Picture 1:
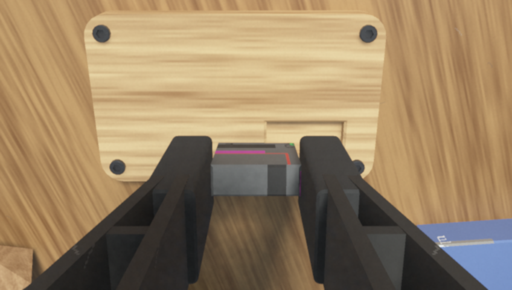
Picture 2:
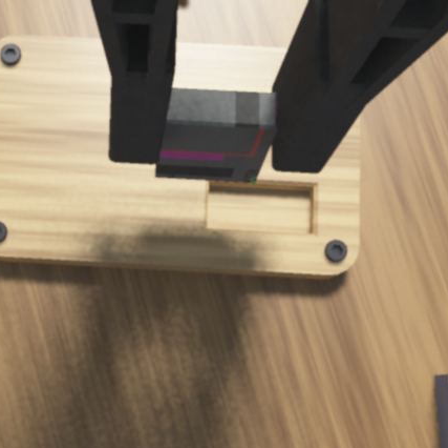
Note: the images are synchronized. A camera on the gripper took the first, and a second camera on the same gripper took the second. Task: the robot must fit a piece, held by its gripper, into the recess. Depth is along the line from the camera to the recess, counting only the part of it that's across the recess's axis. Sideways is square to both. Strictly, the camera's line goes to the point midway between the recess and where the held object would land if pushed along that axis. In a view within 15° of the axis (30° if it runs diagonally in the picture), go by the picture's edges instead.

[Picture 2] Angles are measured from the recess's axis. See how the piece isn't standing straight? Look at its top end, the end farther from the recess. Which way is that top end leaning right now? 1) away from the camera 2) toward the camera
1
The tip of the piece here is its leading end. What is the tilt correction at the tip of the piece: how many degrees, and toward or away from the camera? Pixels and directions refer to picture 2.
9.0° away from the camera
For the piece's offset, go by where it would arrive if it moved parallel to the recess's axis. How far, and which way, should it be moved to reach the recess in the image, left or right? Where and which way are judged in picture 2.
15.3 mm right
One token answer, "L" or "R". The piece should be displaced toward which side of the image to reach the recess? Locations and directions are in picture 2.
R
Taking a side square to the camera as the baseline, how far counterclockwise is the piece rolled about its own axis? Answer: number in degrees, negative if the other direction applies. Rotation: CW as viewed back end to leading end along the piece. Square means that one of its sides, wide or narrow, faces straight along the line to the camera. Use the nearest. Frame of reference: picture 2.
12.8
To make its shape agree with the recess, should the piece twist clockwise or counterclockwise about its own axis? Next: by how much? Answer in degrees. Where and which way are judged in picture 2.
0.0°
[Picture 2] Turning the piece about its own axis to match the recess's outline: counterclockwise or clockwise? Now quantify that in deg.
0.0°
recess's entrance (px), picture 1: (304, 139)
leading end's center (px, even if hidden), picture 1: (256, 155)
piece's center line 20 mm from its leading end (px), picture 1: (256, 175)
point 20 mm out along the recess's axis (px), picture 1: (310, 166)
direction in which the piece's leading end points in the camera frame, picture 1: [0.00, -0.22, 0.98]
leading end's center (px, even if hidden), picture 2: (204, 165)
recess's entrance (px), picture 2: (261, 206)
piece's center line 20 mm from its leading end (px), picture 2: (217, 118)
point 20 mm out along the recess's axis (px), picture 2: (278, 185)
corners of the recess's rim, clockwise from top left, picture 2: (209, 180), (314, 185), (314, 233), (207, 227)
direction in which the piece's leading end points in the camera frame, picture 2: [0.00, 0.34, 0.94]
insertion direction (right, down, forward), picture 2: [0.01, 0.17, 0.99]
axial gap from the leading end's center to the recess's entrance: 20.2 mm
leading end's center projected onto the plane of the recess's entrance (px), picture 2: (195, 188)
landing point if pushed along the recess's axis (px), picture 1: (256, 129)
